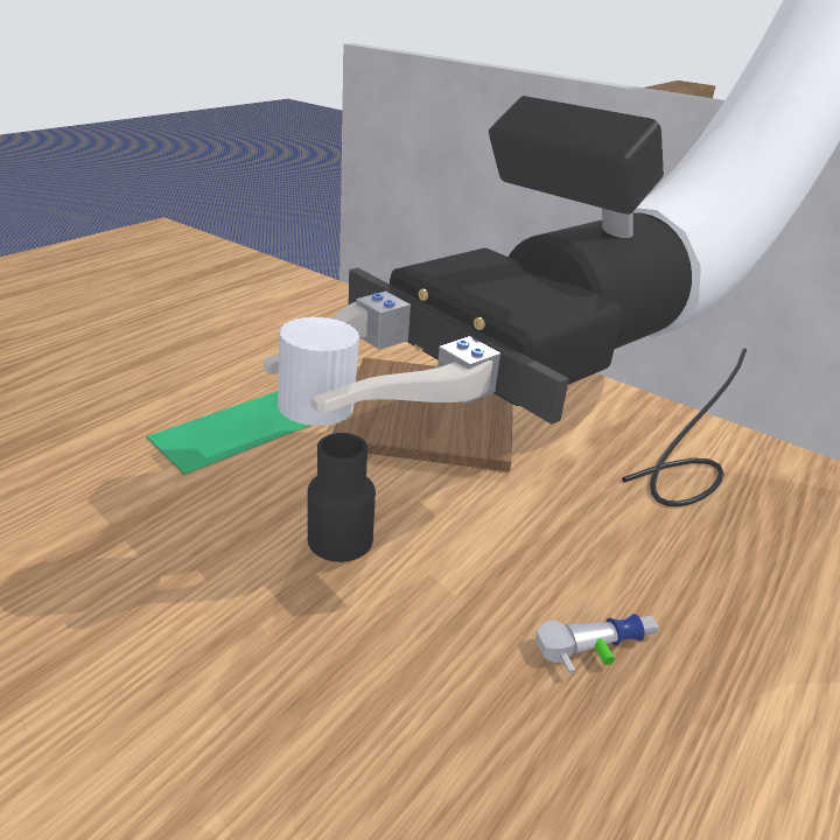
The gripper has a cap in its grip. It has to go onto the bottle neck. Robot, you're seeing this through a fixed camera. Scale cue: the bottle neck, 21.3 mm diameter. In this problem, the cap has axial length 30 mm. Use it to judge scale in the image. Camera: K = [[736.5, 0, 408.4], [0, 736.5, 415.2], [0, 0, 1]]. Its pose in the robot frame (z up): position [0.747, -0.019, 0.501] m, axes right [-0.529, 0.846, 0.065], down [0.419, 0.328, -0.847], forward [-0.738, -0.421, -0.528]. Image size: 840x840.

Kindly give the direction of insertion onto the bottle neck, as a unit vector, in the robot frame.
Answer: [0.00, 0.00, -1.00]

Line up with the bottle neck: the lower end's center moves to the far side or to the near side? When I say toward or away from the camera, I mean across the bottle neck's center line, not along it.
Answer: Far side

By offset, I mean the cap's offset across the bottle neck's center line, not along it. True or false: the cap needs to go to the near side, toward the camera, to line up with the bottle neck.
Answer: False

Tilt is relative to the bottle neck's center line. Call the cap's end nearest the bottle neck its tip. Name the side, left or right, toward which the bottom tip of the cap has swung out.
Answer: left

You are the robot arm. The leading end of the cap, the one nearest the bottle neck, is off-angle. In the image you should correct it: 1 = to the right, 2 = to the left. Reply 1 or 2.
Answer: 1

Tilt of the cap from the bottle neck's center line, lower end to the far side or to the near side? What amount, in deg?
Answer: 1° to the near side

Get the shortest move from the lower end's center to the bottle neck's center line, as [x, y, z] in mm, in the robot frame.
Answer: [-20.7, -2.1, 0.0]
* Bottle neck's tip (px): (342,445)
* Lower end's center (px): (315,405)
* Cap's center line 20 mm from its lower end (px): (318,358)
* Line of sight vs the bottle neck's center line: 56°
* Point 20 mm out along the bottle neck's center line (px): (343,405)
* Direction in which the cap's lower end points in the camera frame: [-0.11, 0.85, 0.51]
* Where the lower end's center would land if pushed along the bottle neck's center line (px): (316,470)
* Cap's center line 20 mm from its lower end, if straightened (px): (315,358)
